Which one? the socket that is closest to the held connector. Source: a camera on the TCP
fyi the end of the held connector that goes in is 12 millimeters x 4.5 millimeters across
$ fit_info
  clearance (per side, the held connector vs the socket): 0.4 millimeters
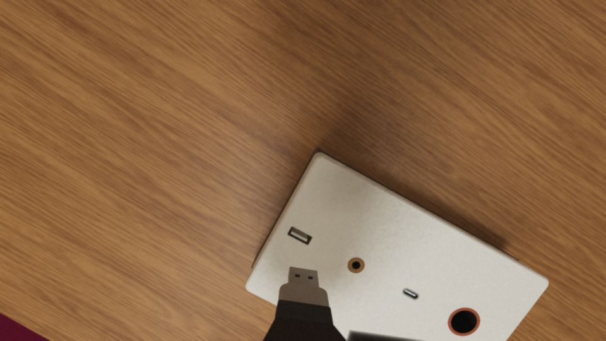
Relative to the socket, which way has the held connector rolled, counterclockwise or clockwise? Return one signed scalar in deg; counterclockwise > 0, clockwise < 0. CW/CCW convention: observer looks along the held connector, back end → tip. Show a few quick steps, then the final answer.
Across its tip, its midline runs from (288, 270) to (316, 274)
Matched to the socket, that would run from (290, 267) to (314, 278)
So it's rolled about 18° counterclockwise
Final answer: 18
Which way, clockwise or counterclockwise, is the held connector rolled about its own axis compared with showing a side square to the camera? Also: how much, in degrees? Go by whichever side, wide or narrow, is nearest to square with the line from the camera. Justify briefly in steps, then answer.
Across its tip, its midline runs from (288, 270) to (316, 274)
Square to the camera, that would run from (288, 273) to (316, 272)
So it's rolled about 13° clockwise
Final answer: 13° clockwise
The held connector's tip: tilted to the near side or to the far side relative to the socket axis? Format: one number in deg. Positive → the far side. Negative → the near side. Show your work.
If it were straight, the held connector would be seen about 30° from end-on
It's seen about 36° from end-on
Its back end leans 36 - 30 = 6° to the far side, so its tip points to the near side
Final answer: -6
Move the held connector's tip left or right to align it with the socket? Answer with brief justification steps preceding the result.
Tip at (302, 272), socket at (299, 235)
Gap along the axis ≈ 29.5 mm
Pushed straight in, it lands at (303, 242)
Its miss has a component of 4.3 px right
Scale that way ≈ 1.86 px/mm
Offset = 4.3 / 1.86 = 2.3 mm
Final answer: Left
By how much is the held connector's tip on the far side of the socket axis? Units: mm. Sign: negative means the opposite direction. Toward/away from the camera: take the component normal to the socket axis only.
3.9
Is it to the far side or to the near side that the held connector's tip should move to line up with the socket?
Near side
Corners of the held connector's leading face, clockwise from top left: (289, 266), (317, 270), (315, 279), (287, 275)
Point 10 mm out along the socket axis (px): (299, 243)
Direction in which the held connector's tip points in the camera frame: [-0.02, -0.24, 0.97]
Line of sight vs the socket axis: 23°
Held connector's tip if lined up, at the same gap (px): (297, 263)
